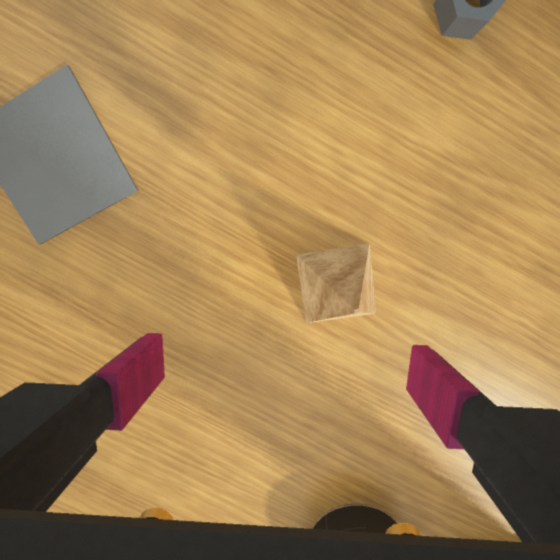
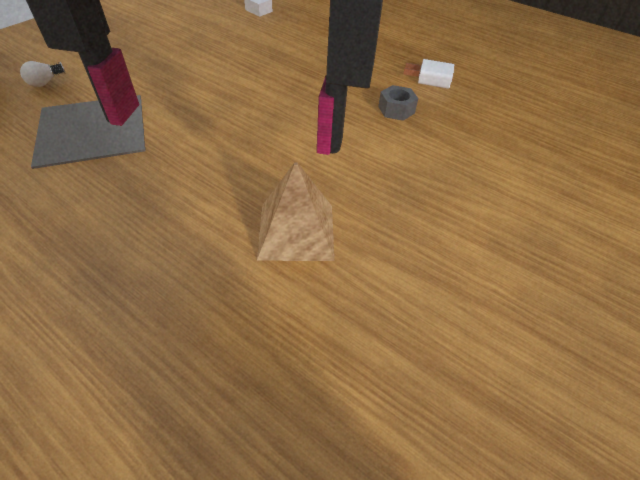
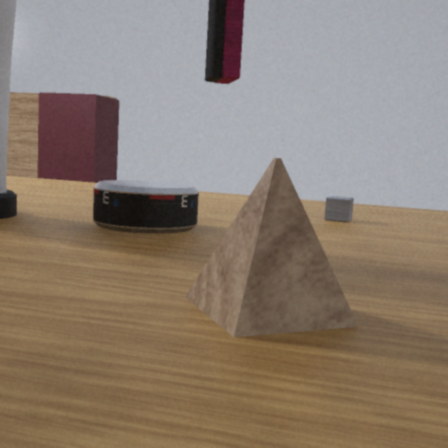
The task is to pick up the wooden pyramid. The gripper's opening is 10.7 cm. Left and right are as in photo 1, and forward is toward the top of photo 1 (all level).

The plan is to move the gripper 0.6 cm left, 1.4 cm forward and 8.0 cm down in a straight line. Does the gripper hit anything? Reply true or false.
true
